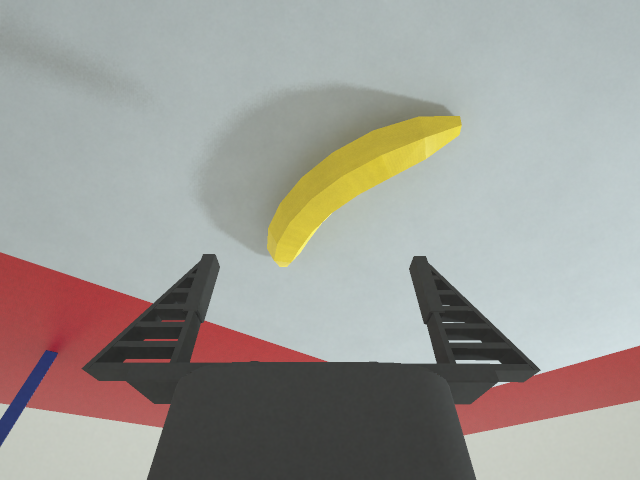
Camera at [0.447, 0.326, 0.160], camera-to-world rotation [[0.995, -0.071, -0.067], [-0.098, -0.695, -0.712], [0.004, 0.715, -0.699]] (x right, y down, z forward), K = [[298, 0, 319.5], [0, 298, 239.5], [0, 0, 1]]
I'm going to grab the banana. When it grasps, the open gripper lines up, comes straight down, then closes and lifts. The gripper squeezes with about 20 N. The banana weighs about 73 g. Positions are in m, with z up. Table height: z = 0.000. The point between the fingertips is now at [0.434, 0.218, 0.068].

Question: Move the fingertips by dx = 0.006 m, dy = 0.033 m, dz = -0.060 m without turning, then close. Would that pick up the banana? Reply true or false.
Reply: false
